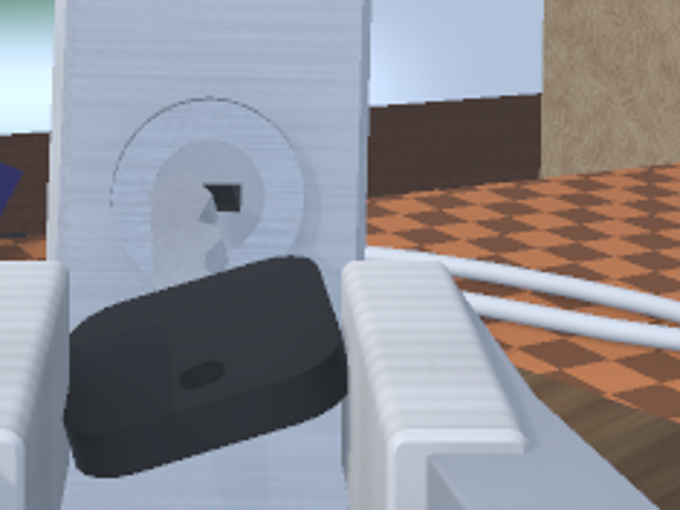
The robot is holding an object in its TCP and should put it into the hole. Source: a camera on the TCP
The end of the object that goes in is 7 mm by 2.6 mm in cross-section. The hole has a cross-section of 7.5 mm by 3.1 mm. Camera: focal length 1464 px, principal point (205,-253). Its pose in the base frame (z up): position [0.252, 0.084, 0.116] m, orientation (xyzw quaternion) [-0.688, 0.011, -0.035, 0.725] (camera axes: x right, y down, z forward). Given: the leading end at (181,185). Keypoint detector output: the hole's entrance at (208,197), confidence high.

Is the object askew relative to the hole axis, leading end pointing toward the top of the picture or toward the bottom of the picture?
up

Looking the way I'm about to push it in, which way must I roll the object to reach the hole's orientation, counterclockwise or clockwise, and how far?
Clockwise, 18°.

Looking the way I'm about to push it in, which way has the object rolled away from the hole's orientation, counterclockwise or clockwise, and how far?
Counterclockwise, 18°.

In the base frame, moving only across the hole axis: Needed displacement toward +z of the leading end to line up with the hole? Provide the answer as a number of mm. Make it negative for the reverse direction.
-2

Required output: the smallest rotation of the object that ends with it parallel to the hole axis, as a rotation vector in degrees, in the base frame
[-5, 0, 0]

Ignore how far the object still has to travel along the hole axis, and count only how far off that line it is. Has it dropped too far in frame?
No

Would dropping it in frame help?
Yes

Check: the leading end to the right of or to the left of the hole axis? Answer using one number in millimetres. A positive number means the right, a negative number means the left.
-3

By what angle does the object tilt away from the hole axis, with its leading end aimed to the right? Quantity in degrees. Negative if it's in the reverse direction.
0

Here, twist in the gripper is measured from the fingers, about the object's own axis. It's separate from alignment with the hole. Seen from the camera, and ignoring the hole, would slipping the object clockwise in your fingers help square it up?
Yes

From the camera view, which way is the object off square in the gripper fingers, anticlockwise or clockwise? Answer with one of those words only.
anticlockwise

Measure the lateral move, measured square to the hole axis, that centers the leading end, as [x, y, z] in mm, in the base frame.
[3.3, 0.0, -2.3]

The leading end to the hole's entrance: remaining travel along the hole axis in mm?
Unclear when looking along the axis: probably 0 to 7 mm. A side view would settle it.

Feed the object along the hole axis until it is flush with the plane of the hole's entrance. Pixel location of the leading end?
(179,176)

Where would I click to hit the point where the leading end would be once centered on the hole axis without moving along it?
(210,206)

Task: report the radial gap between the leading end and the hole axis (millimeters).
4 mm
